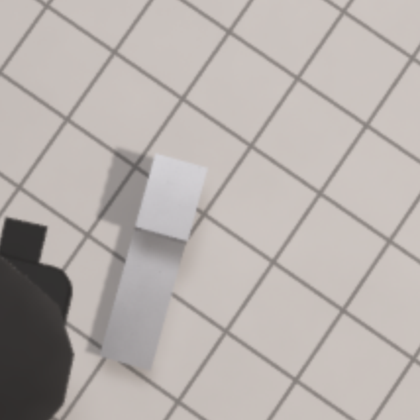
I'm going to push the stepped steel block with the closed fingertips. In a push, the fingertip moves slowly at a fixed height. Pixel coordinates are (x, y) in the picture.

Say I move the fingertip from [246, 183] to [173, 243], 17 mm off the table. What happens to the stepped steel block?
It slides along with almost no turn.
